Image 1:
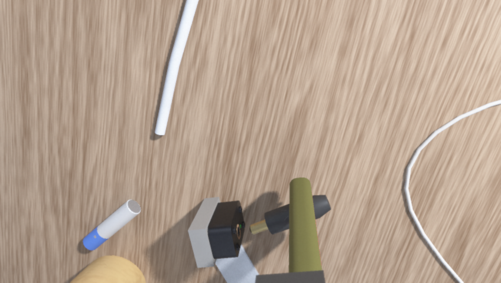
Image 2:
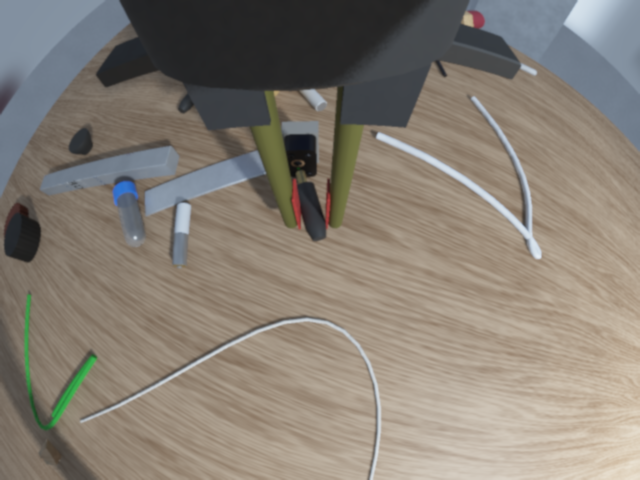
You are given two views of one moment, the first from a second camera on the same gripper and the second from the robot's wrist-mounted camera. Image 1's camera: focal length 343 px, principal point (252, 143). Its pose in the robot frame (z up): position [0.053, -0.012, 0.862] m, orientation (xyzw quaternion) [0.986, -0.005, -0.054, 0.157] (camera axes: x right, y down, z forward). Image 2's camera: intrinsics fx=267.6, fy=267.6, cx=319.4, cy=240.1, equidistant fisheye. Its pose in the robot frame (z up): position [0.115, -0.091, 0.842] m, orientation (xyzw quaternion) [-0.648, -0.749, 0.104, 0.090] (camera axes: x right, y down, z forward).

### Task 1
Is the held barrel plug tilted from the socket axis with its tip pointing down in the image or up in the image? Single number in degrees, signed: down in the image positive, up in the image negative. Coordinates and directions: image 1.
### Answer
13.5

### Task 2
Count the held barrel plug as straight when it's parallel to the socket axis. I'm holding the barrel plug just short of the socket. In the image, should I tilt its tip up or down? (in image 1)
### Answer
Up

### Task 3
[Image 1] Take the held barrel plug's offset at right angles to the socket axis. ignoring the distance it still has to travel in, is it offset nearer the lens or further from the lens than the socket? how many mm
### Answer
nearer the lens, 2.9 mm

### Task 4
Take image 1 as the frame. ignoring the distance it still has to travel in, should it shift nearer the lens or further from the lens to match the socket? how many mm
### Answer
further from the lens, 2.9 mm

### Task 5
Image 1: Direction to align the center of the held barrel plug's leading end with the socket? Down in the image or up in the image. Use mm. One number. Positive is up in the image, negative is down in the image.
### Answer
-0.3

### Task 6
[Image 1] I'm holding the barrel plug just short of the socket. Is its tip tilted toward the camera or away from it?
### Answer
Away from the camera.

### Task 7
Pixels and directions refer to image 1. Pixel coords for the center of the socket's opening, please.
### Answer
(238, 231)

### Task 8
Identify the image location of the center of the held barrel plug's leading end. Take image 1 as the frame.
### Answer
(251, 230)

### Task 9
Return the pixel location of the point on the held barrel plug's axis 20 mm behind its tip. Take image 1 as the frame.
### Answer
(284, 217)

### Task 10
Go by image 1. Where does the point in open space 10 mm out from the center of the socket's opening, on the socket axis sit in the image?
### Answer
(256, 230)

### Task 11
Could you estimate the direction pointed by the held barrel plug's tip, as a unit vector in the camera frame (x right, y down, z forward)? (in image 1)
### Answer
[-0.90, 0.38, 0.22]

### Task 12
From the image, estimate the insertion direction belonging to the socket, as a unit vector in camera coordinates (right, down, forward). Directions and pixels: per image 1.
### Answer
[-0.98, 0.13, 0.15]

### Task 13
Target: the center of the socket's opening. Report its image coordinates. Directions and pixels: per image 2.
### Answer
(297, 163)

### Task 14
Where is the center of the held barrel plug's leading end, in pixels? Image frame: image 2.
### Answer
(299, 171)

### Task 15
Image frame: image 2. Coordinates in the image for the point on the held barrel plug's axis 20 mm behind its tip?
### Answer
(308, 199)

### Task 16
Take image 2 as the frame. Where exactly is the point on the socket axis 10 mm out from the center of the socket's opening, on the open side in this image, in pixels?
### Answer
(297, 176)

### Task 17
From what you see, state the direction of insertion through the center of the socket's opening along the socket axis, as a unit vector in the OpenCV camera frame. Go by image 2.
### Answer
[0.00, -0.96, 0.27]

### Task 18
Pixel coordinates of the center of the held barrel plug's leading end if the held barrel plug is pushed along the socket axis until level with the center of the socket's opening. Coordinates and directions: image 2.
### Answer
(300, 161)

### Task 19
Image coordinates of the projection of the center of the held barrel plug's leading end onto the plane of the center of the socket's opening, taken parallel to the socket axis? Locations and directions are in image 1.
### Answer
(237, 231)
